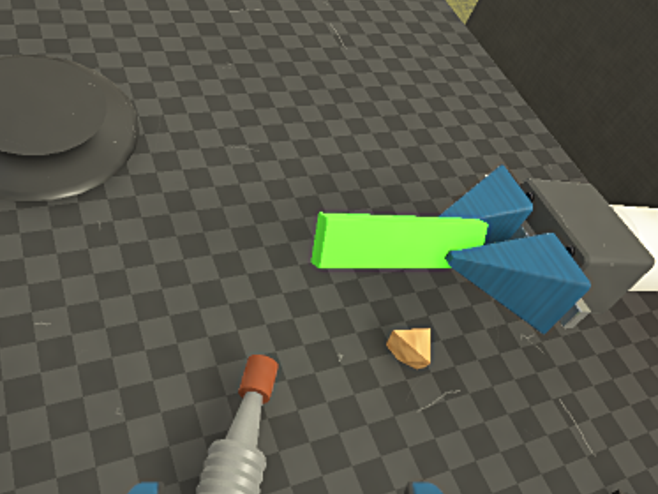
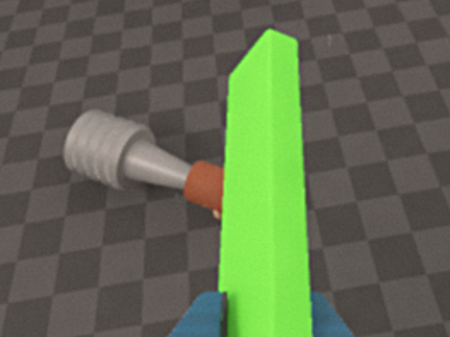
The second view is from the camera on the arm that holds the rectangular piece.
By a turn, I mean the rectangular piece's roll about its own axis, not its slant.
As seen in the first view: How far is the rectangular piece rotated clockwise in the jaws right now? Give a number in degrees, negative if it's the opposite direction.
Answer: -29.3
